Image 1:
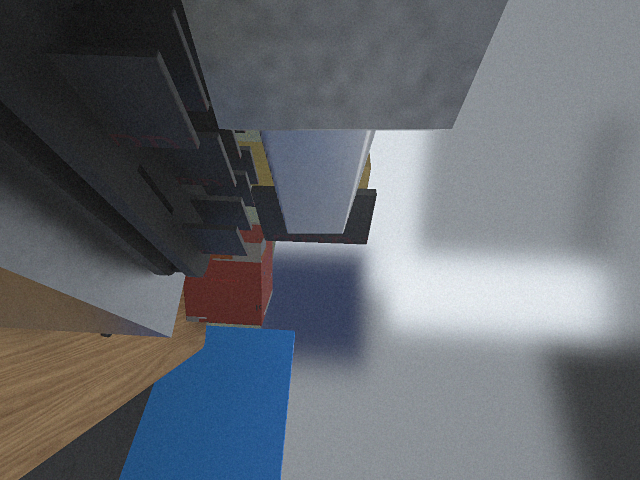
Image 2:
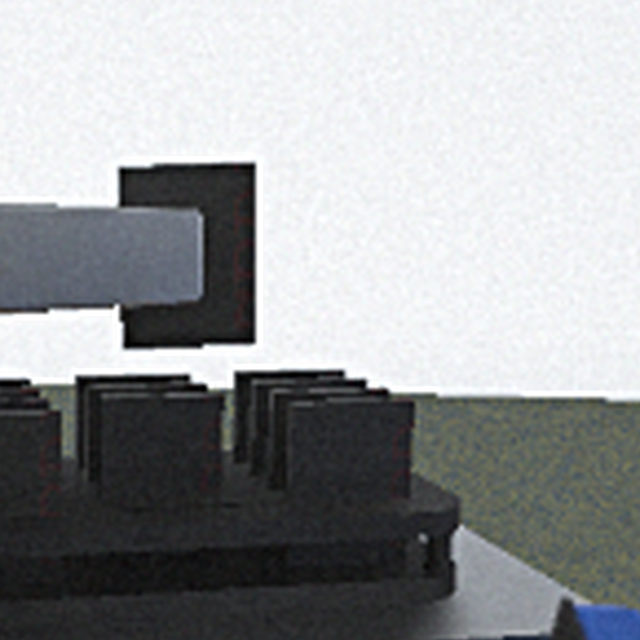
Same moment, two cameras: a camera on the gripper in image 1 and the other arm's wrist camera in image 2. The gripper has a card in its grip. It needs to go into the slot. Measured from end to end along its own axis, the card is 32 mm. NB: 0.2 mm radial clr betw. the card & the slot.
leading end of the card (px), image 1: (258, 215)
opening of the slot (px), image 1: (157, 191)
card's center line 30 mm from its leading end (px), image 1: (364, 219)
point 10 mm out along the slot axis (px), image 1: (190, 193)
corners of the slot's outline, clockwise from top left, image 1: (139, 163), (173, 208), (172, 215), (137, 170)
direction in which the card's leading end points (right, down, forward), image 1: [-1.00, -0.04, 0.06]
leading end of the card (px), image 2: (188, 347)
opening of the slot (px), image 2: (175, 508)
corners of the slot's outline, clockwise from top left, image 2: (110, 509), (237, 503), (240, 506), (113, 512)
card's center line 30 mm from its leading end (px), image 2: (186, 175)
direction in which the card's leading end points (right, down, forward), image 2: [0.03, 0.97, 0.24]
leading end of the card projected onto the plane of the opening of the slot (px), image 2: (185, 516)
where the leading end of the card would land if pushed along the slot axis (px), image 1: (152, 210)
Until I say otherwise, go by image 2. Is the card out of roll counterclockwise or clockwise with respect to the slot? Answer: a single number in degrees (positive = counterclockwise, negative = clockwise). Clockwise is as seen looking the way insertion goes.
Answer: -6.8
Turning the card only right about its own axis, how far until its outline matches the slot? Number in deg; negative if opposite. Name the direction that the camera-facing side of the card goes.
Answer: +6.8
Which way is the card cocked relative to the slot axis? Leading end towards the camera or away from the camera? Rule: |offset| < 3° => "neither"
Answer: neither
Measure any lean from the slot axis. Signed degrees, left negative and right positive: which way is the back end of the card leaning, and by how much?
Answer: -2.1°
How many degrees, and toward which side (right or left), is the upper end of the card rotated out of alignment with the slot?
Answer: 2.1° to the left
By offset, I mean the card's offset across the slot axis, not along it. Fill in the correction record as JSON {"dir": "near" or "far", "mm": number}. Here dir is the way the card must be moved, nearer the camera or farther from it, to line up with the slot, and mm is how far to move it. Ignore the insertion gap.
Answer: {"dir": "far", "mm": 6}
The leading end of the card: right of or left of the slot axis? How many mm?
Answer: right, 2 mm
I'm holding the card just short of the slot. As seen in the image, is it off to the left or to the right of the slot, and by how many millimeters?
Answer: To the right, 2 mm
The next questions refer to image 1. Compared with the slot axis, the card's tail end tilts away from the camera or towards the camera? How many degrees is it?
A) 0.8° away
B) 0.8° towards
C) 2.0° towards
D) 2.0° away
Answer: C
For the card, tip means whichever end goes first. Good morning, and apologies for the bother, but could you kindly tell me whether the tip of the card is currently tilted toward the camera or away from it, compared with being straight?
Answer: Away
